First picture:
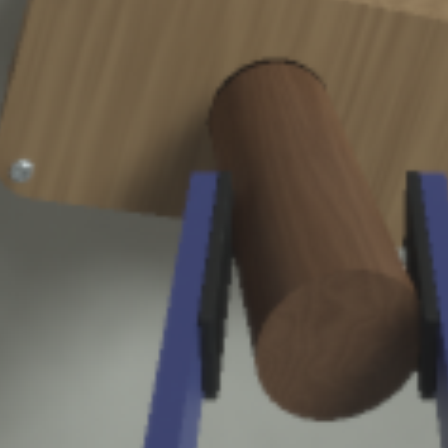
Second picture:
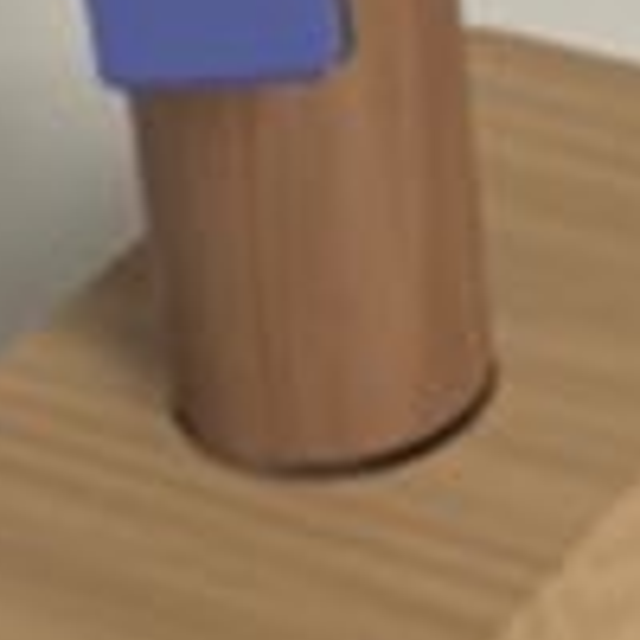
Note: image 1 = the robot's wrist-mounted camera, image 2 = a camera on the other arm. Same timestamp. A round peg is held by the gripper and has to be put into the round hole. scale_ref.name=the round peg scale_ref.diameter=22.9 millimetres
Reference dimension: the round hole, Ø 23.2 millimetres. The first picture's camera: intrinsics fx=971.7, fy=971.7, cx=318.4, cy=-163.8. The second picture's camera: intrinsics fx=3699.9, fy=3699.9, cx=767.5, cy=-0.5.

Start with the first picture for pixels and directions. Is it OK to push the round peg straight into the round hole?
Yes. It's lined up and straight, so push it straight in.
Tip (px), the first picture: (271, 119)
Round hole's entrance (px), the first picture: (269, 115)
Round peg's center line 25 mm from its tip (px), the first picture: (296, 200)
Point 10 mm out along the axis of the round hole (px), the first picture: (279, 144)
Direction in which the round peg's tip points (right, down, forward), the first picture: [-0.21, -0.24, 0.95]
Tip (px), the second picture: (332, 363)
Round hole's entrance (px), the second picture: (334, 382)
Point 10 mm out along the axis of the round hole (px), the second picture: (319, 264)
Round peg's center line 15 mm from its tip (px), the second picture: (310, 183)
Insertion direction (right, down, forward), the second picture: [0.04, 0.86, 0.50]
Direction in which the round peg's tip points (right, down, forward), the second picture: [0.04, 0.87, 0.50]
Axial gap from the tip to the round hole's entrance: 1.7 mm
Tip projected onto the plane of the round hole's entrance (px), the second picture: (334, 382)
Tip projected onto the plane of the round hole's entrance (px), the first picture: (269, 115)
